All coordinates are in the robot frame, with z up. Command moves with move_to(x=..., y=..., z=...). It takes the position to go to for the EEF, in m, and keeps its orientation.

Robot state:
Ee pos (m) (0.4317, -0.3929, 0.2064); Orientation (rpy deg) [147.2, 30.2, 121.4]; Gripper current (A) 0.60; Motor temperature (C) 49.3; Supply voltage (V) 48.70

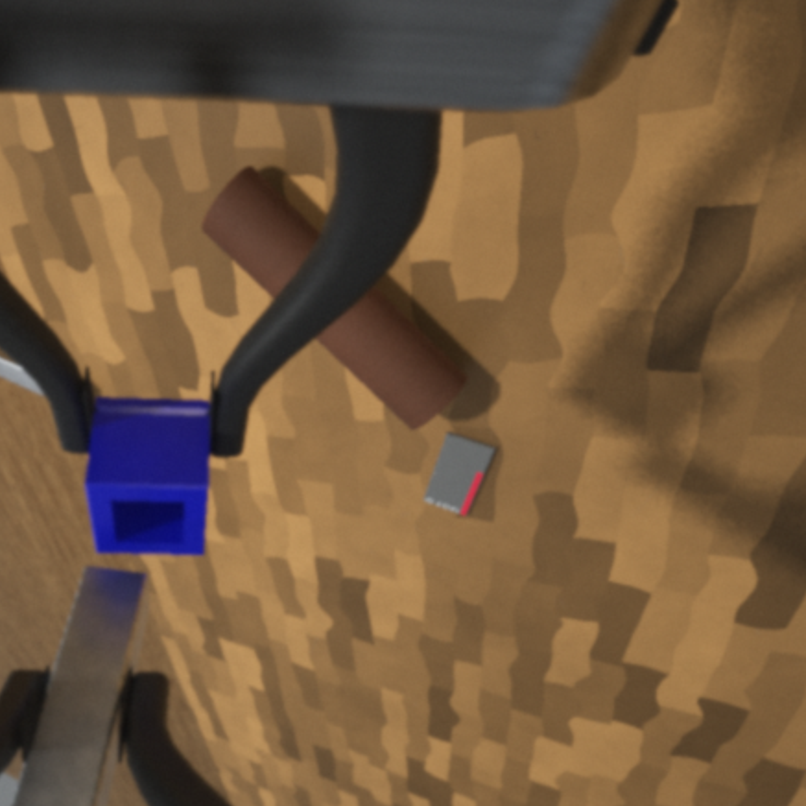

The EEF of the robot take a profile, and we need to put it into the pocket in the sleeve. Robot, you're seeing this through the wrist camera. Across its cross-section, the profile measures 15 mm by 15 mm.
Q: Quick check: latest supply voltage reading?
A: 48.70 V
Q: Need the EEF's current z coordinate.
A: 0.2064
